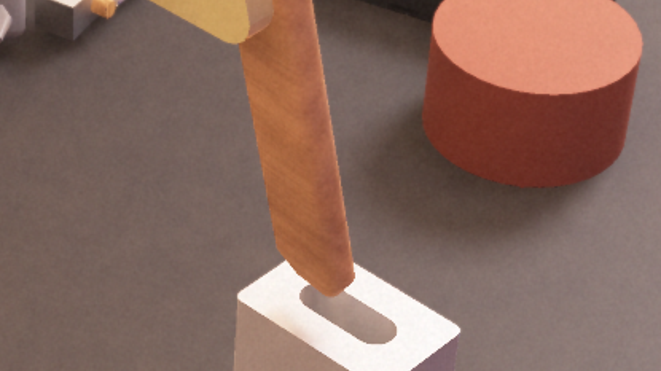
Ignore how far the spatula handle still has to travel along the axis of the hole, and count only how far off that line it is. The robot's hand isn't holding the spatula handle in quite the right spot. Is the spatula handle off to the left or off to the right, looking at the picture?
It's off to the left.
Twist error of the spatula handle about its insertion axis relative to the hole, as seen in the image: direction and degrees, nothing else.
clockwise 9°
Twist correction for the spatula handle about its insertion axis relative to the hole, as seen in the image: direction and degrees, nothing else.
counterclockwise 9°
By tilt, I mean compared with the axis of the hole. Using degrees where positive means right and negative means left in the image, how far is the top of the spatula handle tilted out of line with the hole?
-10°
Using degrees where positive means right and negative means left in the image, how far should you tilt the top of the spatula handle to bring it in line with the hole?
10°
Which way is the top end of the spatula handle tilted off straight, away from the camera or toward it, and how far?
Toward the camera, 5 degrees
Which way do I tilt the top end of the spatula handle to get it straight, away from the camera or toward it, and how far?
Away from the camera, 5 degrees
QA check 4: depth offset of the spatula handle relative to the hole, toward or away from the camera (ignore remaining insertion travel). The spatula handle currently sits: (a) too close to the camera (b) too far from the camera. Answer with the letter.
b
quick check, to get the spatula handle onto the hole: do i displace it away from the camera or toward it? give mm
toward the camera, 1.1 mm
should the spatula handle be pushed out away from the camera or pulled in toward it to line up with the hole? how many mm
pulled in toward the camera, 1.1 mm
